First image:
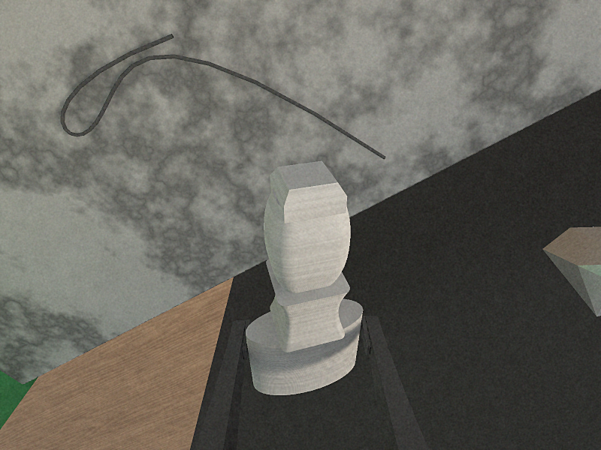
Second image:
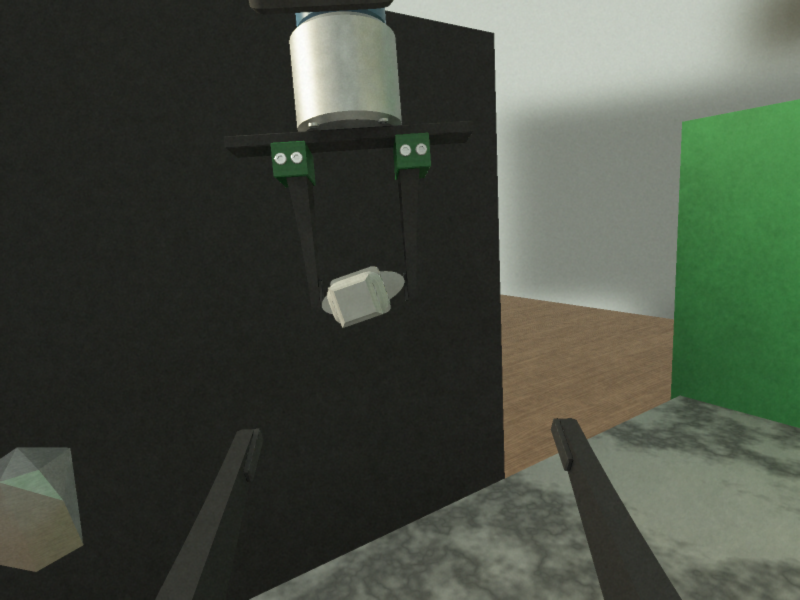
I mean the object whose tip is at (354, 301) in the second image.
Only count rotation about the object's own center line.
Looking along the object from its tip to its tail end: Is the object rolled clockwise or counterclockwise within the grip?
counterclockwise
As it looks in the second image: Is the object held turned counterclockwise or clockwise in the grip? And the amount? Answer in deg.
15° counterclockwise
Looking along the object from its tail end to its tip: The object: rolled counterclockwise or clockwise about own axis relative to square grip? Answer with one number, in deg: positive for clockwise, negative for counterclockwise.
15
